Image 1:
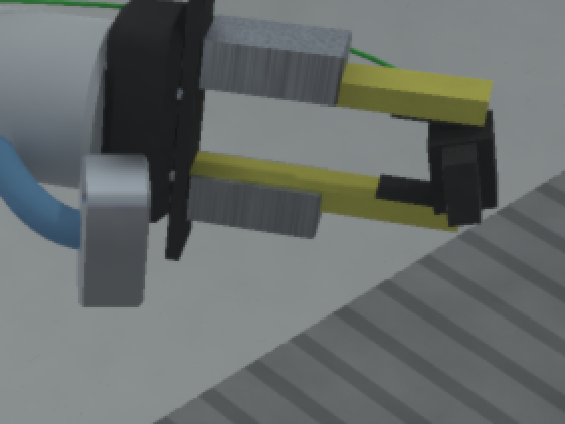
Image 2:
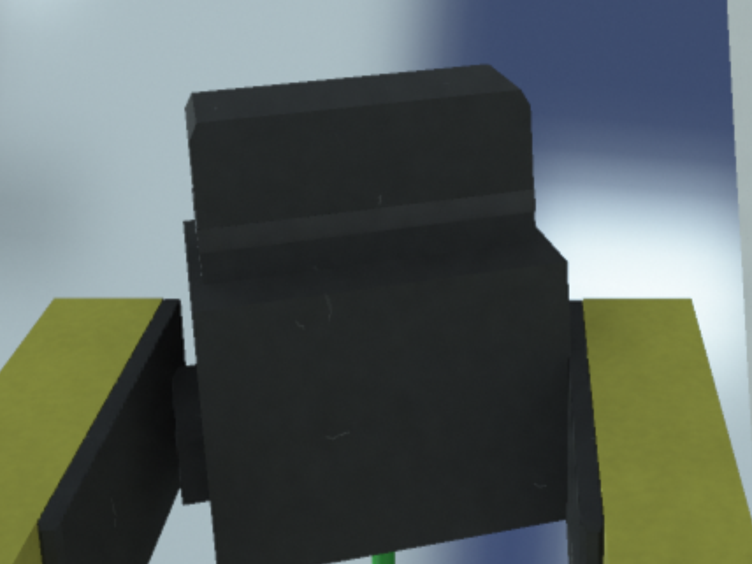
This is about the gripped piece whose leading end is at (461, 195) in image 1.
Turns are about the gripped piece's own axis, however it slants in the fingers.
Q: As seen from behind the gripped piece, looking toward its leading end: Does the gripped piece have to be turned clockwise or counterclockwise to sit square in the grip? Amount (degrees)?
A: Counterclockwise, 15 degrees
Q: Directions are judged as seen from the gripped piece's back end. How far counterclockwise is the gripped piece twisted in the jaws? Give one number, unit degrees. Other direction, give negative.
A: -15
